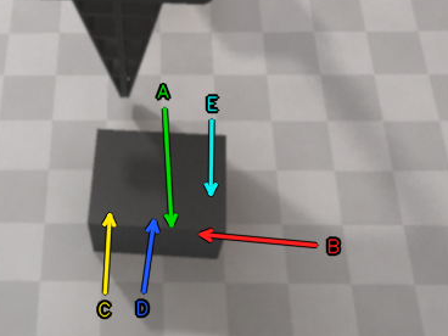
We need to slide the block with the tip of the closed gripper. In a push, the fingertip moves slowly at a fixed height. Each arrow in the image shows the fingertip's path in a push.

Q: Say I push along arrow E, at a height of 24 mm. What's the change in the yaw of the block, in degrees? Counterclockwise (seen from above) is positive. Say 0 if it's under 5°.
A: -33
